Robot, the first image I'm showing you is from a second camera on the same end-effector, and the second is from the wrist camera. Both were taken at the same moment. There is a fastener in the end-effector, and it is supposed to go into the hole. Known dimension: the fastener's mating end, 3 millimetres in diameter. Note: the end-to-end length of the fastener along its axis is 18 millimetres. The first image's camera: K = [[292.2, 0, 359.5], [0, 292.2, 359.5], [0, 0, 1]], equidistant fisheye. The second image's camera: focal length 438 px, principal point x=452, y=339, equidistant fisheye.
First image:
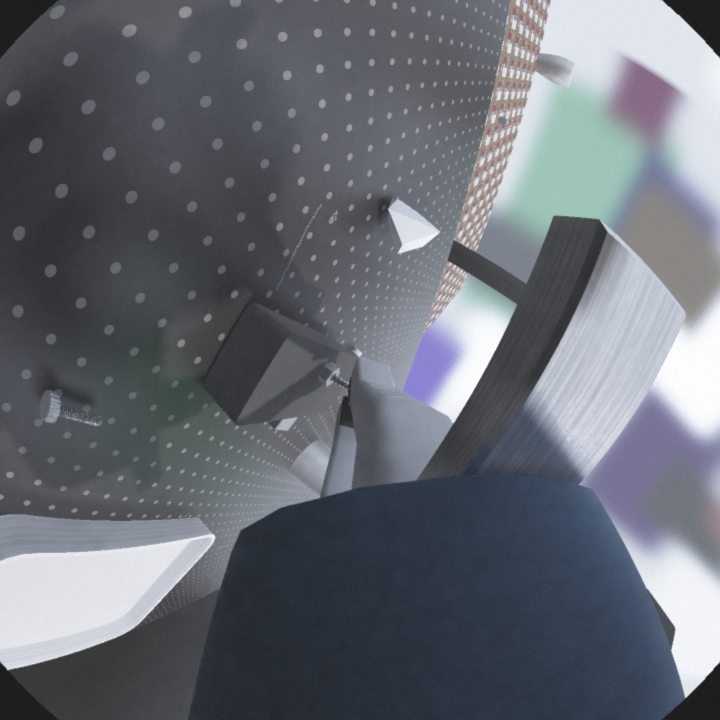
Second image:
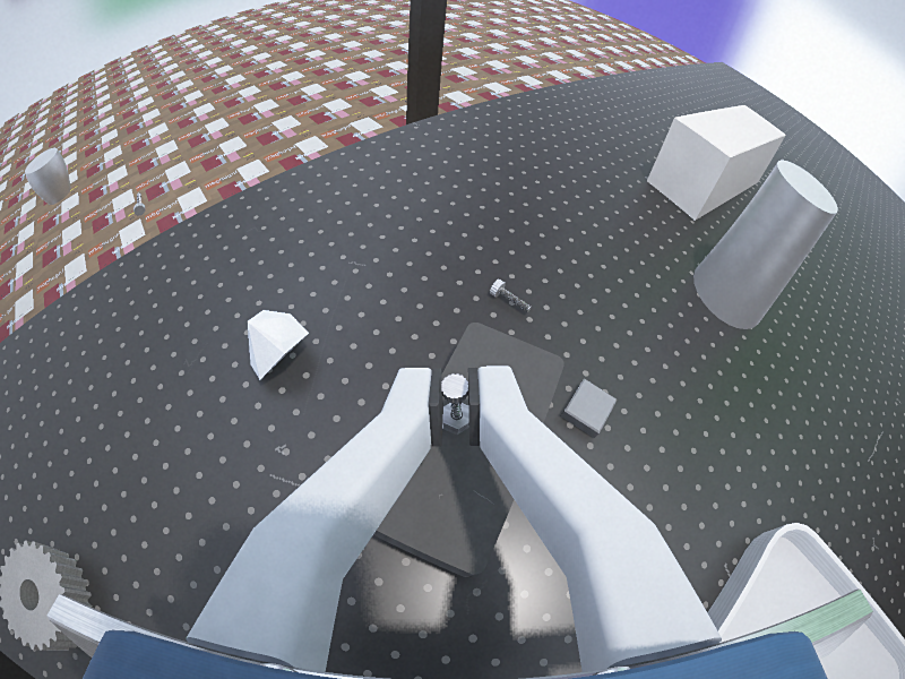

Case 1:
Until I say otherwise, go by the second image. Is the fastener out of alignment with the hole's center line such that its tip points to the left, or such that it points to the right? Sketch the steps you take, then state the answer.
Tip at x=456, y=414
10 mm back along its center line: x=455, y=399
If it were straight, that would be at x=460, y=399
The difference has a component of 4.3 px to the left
At about 3.68 px/mm, that's 4.3 / 3.68 = 1.2 mm
Its rear end leans asin(1.2 / 10) = 7° that way, so its tip points to the right
Answer: Right
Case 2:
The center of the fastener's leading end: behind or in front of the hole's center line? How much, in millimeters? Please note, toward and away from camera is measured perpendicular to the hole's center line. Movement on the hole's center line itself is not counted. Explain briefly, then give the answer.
The second image: tip at x=456, y=414, hole at x=456, y=414
The first image: tip at x=333, y=377, hole at x=333, y=377
Let g be the gap along the axis, d the offset away from the second image's camera, and s the offset to the right in the second image
s ≈ 0.0 mm
In the second image it looks 0.0 mm out along the axis: 0.41 g + 0.91 d = 0.0
In the first image it looks 0.3 mm out along the axis: 0.95 g + 0.3 d + 0.13 s = 0.3
Solving: g = 0.4 mm, d = -0.2 mm
Answer: In front, 0.2 mm
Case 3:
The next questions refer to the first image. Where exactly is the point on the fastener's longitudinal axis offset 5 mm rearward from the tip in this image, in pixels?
x=343, y=383
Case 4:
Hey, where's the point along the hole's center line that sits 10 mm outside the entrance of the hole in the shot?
x=351, y=391
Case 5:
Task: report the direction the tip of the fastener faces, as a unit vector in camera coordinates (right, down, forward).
[-0.82, -0.47, 0.33]
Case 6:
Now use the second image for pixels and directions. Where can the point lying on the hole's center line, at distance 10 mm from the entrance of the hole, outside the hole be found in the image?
x=460, y=399
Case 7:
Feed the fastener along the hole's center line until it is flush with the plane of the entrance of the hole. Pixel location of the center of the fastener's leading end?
x=456, y=414
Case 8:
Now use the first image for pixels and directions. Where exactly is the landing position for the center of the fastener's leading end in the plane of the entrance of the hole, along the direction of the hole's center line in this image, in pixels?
x=332, y=377
